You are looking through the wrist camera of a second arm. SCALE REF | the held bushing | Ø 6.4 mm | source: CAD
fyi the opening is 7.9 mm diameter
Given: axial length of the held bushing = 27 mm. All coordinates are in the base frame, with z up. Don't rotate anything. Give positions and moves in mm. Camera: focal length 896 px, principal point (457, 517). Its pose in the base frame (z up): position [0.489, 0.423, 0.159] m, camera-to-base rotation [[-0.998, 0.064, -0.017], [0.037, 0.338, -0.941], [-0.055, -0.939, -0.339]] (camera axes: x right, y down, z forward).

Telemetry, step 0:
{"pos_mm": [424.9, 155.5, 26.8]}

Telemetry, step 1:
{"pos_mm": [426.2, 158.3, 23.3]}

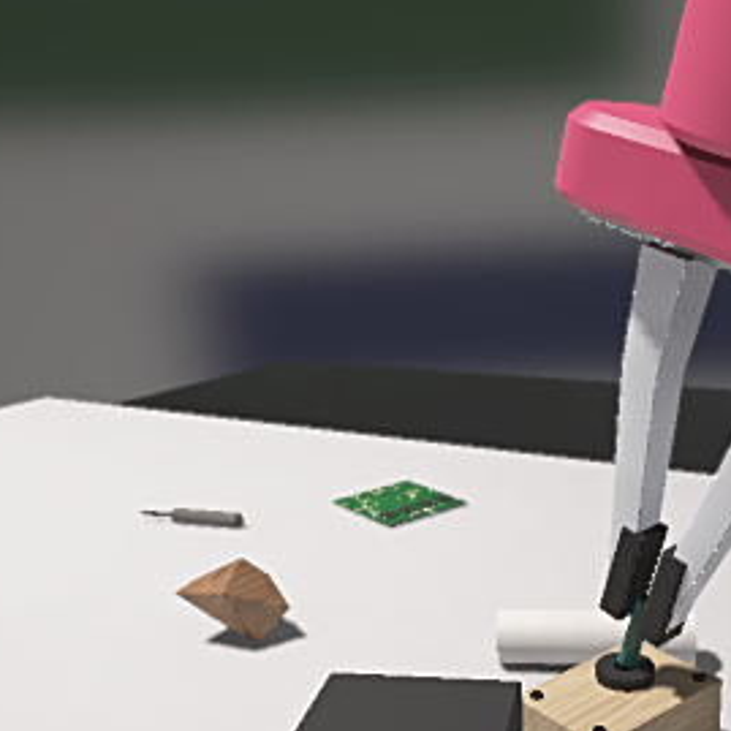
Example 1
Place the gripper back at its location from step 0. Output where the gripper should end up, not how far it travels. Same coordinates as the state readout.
[424.9, 155.5, 26.8]

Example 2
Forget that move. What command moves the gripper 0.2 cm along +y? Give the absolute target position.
[426.2, 160.3, 23.3]
